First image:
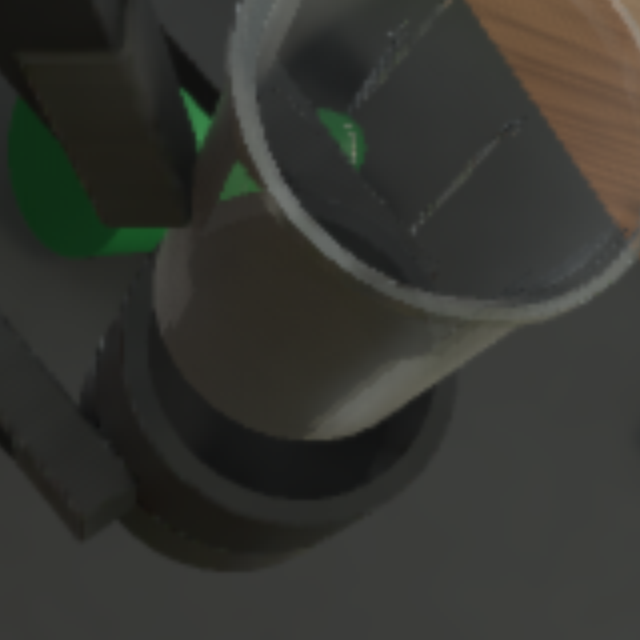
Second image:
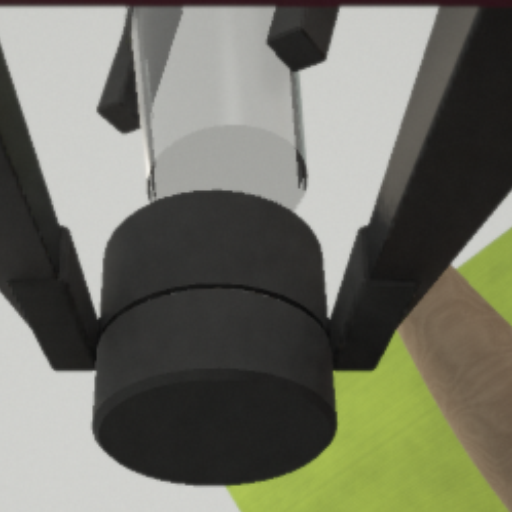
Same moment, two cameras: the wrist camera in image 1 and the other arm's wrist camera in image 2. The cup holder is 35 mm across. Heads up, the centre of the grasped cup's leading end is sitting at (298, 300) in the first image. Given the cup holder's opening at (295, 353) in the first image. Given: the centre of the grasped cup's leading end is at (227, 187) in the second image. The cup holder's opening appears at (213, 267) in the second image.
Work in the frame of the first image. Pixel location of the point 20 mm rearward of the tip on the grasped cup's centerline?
(356, 227)
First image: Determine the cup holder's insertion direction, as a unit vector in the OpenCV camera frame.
[-0.32, 0.27, 0.91]
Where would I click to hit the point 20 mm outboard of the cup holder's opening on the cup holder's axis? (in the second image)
(212, 188)
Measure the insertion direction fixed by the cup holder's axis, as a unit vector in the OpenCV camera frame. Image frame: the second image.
[0.01, 0.89, -0.46]
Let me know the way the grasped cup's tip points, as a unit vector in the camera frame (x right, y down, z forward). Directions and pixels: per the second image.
[0.06, 0.90, -0.44]
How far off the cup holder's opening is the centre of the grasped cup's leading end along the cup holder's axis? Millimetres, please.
17.0 mm
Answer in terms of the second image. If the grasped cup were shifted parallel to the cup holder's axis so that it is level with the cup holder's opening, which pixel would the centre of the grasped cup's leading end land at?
(228, 255)
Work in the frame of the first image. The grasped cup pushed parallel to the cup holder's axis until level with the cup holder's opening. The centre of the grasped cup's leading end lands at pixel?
(260, 344)
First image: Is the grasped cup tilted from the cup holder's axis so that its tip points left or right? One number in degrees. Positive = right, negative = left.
-1
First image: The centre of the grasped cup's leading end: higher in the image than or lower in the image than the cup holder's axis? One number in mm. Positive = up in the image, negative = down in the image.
0.7
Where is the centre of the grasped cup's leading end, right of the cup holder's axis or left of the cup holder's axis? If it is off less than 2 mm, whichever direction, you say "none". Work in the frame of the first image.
Left
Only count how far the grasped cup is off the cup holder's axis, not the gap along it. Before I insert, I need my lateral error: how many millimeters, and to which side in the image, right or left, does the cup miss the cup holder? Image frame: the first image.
4.3 mm, left
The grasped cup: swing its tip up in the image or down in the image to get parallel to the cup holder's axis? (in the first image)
Up
